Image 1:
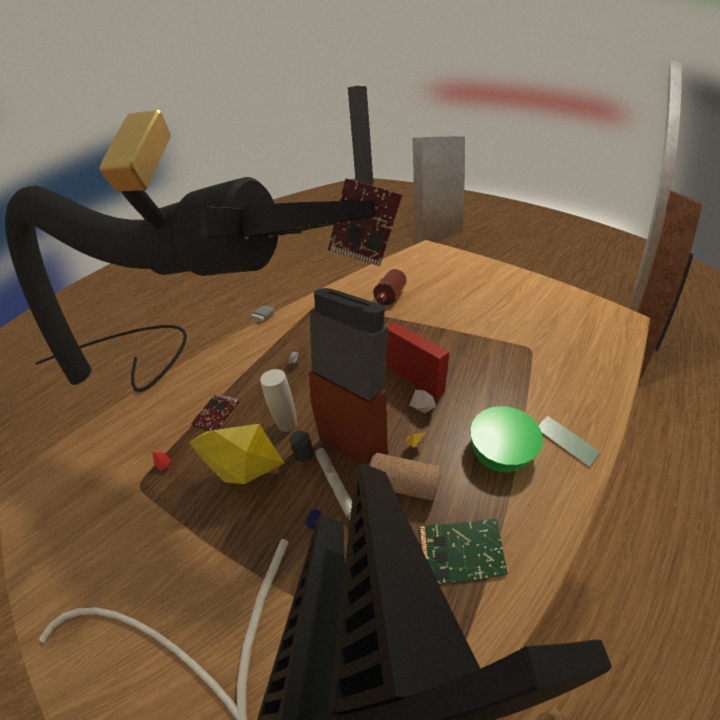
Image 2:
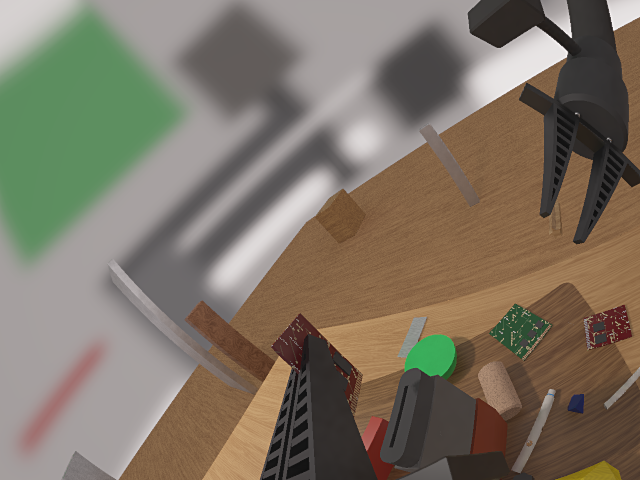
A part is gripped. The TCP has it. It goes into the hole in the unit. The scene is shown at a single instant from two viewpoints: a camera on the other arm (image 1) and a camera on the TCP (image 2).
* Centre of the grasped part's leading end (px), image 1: (353, 257)
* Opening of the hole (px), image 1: (347, 298)
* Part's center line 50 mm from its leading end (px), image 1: (372, 190)
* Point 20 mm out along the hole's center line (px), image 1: (348, 271)
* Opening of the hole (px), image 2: (399, 415)
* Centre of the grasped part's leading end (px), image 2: (358, 395)
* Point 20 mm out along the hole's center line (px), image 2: (375, 403)
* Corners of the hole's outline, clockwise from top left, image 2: (404, 386), (408, 385), (392, 447), (389, 447)
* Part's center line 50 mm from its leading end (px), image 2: (290, 331)
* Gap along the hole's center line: 29.7 mm
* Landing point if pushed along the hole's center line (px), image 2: (394, 414)
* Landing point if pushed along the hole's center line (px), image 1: (352, 297)

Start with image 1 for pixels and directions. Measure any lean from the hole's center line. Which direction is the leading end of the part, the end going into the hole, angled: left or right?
left

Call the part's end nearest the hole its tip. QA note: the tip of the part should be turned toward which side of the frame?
Right

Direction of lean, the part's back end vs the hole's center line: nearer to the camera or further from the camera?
Nearer

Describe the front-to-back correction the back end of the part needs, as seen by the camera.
Leaning away from the camera

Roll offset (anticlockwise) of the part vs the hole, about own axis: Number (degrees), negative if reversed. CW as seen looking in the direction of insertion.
27

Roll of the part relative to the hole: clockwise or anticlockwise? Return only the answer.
Anticlockwise

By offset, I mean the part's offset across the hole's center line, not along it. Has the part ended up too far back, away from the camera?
Yes

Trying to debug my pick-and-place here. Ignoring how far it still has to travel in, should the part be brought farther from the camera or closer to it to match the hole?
Closer

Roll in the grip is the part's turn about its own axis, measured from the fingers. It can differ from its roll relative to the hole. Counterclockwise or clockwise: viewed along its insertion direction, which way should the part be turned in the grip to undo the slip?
It should be turned clockwise in the grip.

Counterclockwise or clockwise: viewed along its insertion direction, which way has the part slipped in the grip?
It has slipped counterclockwise in the grip.
